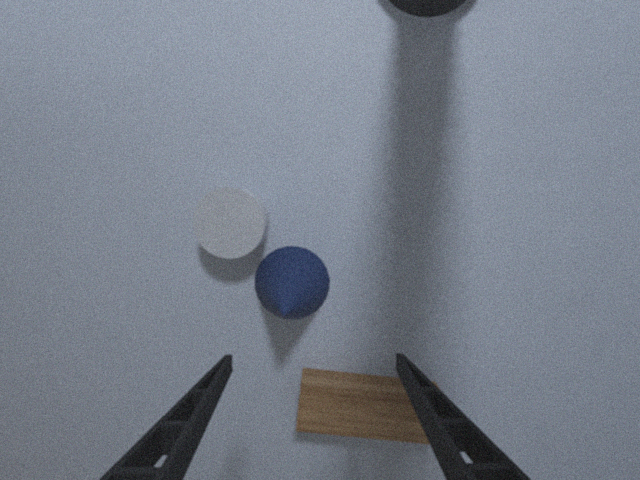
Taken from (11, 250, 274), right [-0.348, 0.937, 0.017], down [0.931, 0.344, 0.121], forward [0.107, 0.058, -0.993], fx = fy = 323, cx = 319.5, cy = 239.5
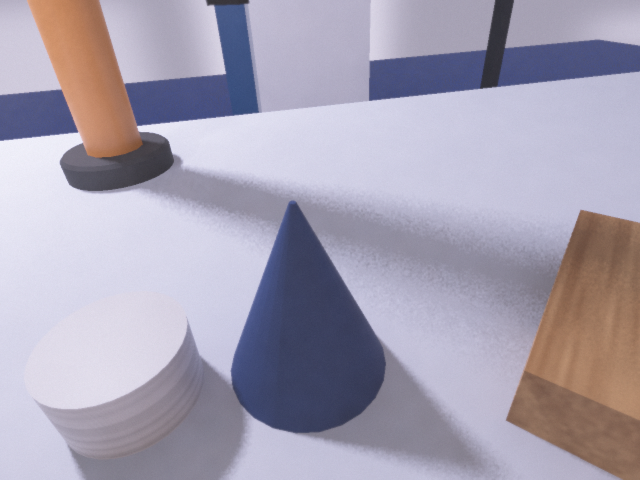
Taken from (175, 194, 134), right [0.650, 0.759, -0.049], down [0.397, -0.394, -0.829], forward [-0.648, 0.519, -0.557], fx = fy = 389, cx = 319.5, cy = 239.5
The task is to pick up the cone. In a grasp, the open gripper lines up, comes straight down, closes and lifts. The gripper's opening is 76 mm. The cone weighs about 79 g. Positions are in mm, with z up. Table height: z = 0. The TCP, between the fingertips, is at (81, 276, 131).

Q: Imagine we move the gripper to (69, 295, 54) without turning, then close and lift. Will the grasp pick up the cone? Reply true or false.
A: false

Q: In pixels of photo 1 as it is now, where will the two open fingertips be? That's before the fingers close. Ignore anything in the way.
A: (291, 302) and (399, 301)

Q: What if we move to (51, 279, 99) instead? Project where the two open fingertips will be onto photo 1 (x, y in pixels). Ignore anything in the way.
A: (268, 287) and (406, 287)

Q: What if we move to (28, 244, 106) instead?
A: (218, 227) and (364, 227)
